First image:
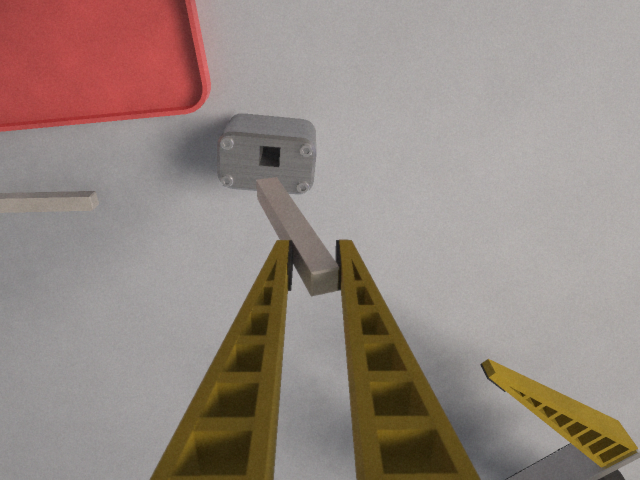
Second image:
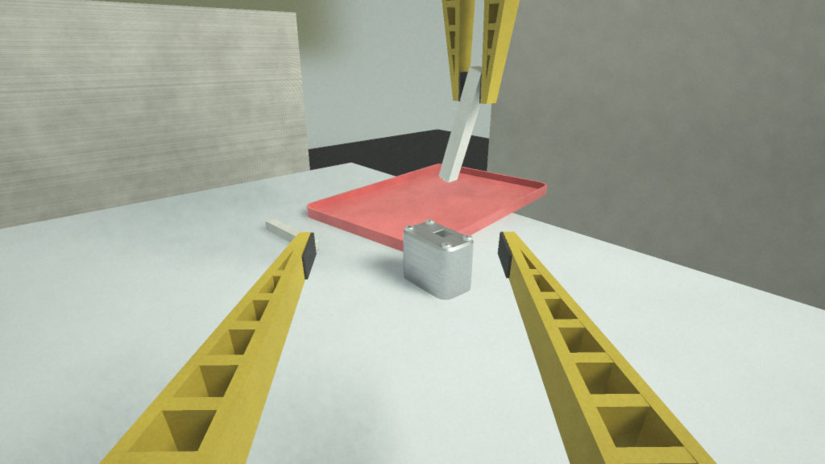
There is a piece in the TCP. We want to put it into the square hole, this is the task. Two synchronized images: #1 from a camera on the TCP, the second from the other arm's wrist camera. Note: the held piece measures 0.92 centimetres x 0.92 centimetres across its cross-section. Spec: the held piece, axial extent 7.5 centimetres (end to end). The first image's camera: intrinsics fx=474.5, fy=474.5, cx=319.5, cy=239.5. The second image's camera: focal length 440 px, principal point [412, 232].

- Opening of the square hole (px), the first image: [269, 156]
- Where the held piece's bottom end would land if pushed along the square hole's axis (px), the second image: [445, 233]
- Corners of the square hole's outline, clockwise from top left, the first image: [259, 146], [280, 147], [279, 167], [258, 165]
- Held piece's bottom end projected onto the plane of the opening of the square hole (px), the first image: [273, 157]
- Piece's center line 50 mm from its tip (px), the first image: [301, 243]
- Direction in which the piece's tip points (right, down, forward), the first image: [-0.33, -0.48, 0.81]
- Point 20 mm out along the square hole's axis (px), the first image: [266, 170]
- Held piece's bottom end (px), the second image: [447, 178]
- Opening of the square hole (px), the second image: [443, 233]
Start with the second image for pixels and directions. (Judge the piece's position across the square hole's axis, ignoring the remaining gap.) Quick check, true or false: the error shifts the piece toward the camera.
True
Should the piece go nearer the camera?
No
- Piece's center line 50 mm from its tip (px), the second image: [468, 109]
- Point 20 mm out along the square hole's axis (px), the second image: [444, 206]
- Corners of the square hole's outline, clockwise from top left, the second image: [433, 232], [444, 229], [454, 233], [443, 237]
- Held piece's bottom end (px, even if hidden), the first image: [266, 187]
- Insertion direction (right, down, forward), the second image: [0.00, 0.92, 0.38]
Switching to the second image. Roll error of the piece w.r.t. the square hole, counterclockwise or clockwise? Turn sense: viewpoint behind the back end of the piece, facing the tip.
Counterclockwise
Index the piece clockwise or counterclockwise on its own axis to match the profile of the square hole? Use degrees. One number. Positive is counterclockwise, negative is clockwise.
-5
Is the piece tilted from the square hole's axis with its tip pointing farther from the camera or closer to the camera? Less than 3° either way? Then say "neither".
Farther
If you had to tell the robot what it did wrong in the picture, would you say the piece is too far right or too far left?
I'd say it's too far right.
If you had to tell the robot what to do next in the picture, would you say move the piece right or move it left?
I'd say move it left.
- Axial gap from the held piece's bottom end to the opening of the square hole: 41 mm
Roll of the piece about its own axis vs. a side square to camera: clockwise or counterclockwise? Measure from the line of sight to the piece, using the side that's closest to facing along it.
Clockwise
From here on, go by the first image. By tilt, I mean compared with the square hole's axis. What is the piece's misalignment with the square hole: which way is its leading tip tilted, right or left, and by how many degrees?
Left, 19 degrees
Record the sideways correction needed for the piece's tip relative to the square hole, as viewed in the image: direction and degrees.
Right, 19°
